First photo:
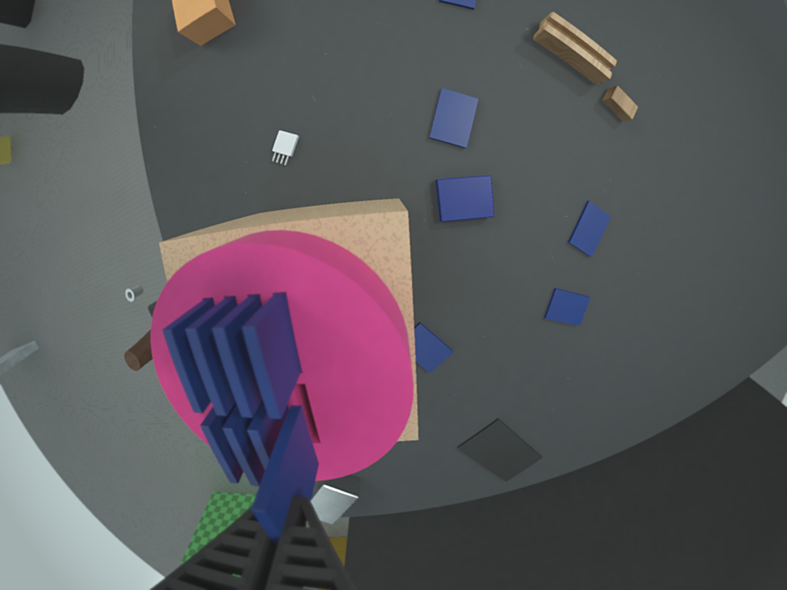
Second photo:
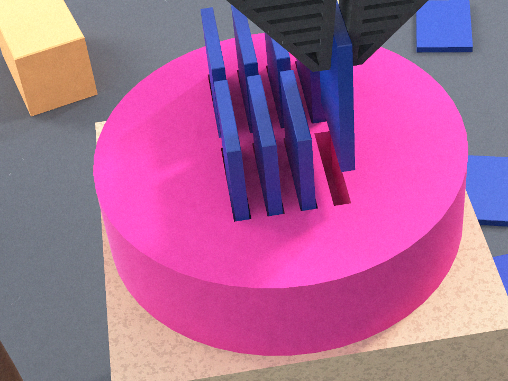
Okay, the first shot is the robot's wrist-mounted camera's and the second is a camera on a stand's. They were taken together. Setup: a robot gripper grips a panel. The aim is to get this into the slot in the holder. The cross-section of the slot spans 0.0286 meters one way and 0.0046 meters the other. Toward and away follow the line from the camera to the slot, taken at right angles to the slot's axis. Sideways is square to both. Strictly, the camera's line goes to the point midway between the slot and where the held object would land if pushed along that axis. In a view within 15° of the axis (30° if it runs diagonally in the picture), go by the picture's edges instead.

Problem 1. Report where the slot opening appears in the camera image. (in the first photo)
[307, 415]

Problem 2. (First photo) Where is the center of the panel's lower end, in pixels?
[305, 436]

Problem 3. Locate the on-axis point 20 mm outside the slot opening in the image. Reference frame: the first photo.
[294, 455]

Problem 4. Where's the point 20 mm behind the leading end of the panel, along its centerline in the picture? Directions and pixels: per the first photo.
[292, 482]

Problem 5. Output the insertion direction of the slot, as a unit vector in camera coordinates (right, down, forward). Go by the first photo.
[-0.01, -0.33, 0.94]

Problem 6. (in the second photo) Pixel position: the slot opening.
[332, 167]

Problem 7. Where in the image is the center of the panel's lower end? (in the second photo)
[337, 135]

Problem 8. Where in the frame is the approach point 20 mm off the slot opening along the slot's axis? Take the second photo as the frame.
[329, 110]

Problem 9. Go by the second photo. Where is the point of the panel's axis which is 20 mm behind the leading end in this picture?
[335, 76]

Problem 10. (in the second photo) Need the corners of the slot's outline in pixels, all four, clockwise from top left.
[314, 133], [330, 130], [351, 203], [333, 206]

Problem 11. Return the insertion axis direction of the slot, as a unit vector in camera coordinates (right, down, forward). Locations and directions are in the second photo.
[0.08, 0.71, 0.70]

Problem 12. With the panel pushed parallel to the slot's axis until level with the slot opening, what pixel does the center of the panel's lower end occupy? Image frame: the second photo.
[338, 166]

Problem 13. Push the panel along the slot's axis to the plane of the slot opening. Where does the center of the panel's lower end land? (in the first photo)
[312, 415]

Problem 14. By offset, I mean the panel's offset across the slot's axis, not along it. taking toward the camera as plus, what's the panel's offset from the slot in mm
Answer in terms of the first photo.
+0.8 mm

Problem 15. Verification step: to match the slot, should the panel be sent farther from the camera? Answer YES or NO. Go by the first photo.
YES
